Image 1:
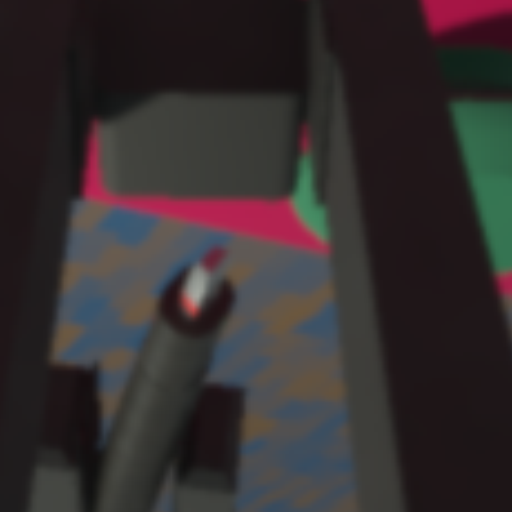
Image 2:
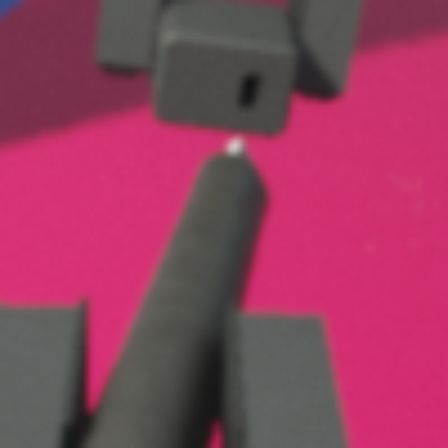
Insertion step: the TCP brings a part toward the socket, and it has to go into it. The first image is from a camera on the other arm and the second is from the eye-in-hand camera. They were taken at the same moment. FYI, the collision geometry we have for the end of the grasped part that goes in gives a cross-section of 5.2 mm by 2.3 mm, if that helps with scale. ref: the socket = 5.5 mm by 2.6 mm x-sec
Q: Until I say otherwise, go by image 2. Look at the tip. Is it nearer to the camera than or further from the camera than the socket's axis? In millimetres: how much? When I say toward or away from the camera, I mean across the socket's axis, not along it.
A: Nearer, 0.5 mm

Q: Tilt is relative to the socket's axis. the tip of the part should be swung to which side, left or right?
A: left

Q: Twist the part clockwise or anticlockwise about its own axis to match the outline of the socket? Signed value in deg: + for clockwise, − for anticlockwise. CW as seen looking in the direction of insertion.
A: +35

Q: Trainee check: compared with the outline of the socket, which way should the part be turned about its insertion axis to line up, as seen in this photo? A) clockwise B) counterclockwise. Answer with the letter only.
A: A

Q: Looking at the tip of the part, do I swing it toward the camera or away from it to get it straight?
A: Toward

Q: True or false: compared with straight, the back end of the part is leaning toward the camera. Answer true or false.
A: true
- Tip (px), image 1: (213,258)
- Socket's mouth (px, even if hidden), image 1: (233,147)
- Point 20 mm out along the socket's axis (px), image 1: (228,259)
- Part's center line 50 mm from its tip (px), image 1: (138,452)
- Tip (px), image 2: (244,156)
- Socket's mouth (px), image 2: (249,92)
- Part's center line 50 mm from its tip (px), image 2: (163,399)
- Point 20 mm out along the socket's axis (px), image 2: (257,159)
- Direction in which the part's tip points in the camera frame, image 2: [0.19, -0.52, 0.83]
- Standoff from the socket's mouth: 19.7 mm
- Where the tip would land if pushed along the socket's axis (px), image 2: (237,89)
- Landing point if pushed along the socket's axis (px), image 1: (216,147)

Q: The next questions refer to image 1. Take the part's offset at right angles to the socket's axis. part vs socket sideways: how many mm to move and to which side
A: 1.6 mm, right

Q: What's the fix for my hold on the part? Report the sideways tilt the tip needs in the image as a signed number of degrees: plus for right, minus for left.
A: -10°
